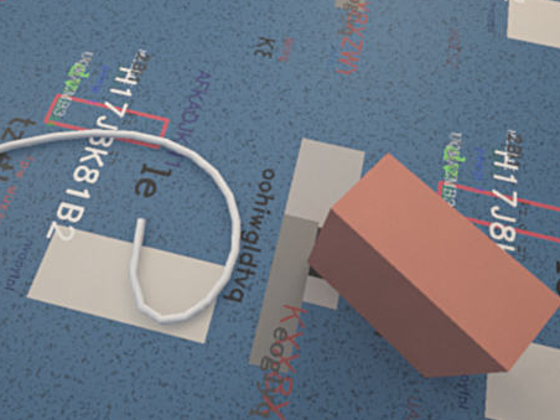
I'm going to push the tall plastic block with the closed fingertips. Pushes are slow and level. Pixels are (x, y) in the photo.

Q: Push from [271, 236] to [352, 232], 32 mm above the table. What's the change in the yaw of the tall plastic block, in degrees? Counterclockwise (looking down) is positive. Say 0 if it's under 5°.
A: -16
